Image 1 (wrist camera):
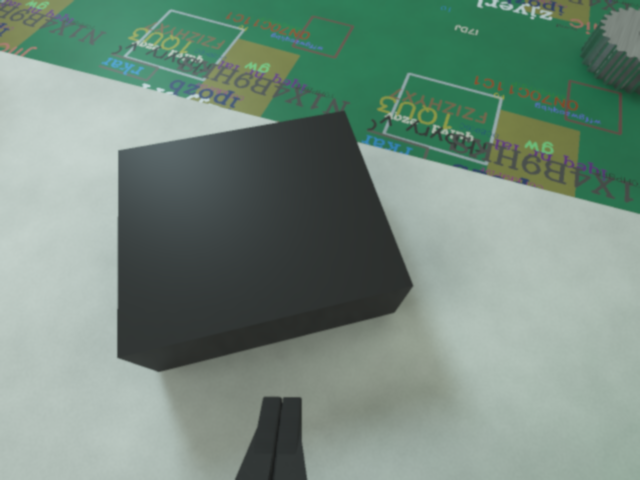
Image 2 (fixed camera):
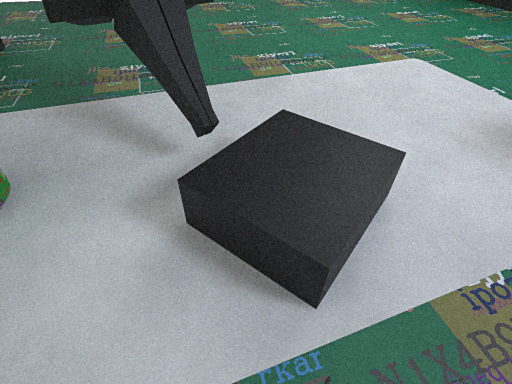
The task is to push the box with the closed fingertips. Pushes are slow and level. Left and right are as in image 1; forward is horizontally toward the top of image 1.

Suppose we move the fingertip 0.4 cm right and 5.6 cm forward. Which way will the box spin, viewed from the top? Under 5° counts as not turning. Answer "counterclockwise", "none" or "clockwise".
counterclockwise

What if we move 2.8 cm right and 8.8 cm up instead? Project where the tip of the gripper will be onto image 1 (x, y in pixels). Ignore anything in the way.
[510, 407]

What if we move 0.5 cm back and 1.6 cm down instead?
[286, 438]
